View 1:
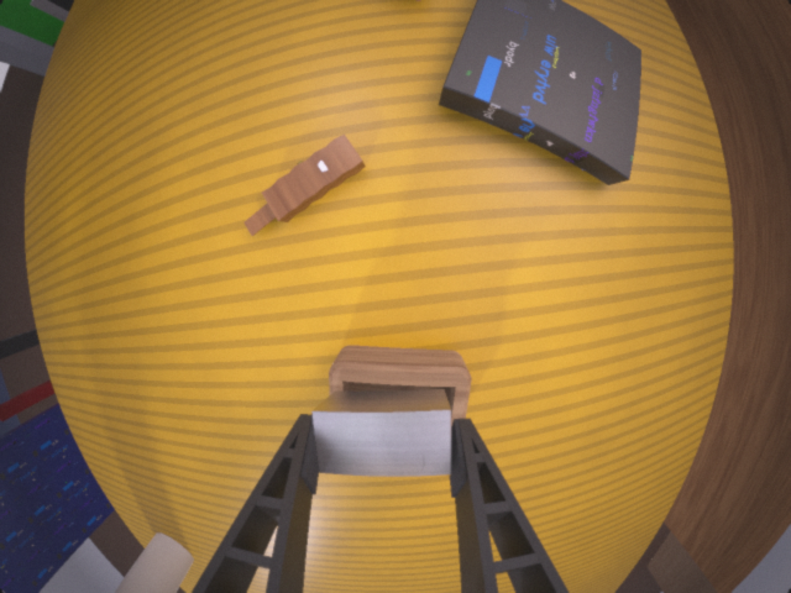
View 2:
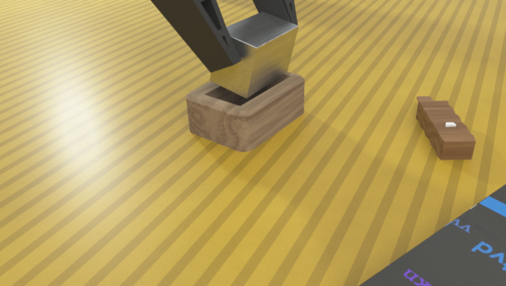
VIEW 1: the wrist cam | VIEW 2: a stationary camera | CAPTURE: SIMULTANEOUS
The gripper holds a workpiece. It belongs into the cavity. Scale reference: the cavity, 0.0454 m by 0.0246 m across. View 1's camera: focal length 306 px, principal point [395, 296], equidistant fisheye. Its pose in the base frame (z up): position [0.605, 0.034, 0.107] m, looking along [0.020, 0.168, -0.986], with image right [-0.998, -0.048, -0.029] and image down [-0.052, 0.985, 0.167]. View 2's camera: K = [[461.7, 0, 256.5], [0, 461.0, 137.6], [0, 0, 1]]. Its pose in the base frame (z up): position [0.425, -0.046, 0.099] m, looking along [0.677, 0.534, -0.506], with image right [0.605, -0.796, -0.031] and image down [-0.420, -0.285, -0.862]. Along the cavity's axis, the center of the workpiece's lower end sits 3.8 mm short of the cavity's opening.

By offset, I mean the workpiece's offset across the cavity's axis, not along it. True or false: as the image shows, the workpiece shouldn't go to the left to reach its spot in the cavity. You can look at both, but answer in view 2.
False

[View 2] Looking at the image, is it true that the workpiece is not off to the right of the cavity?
No

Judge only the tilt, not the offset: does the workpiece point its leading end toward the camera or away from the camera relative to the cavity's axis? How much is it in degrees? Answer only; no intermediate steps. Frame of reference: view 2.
away, 6 deg

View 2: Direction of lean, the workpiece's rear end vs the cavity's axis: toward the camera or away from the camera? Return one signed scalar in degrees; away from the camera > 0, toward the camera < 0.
-6

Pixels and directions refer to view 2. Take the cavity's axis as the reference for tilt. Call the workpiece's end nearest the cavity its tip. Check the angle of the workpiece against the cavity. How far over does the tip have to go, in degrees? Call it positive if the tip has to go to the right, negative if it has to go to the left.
+12°

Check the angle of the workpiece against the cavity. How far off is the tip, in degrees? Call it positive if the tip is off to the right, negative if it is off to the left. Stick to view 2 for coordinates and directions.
-12°

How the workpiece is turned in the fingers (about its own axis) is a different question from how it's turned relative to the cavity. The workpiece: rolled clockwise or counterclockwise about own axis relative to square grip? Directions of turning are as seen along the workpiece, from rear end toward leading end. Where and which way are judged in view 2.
counterclockwise

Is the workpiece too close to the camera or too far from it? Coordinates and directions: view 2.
Too far

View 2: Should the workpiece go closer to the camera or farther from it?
Closer

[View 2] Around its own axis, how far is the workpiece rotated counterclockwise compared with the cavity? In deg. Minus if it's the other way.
6

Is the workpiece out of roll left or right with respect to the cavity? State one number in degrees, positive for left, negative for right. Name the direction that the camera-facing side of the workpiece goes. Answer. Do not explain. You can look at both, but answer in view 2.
-6
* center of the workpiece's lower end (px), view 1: [389, 418]
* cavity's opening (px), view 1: [397, 411]
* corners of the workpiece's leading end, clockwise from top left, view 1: [334, 391], [443, 388], [444, 441], [339, 442]
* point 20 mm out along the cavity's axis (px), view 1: [396, 439]
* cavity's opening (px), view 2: [248, 84]
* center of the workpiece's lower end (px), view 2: [250, 76]
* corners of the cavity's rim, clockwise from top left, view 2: [203, 94], [256, 67], [291, 76], [240, 106]
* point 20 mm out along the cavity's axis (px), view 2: [247, 49]
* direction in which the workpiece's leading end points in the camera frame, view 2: [-0.18, 0.80, 0.57]
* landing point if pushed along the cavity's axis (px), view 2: [250, 82]
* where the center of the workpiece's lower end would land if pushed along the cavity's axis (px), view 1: [390, 413]
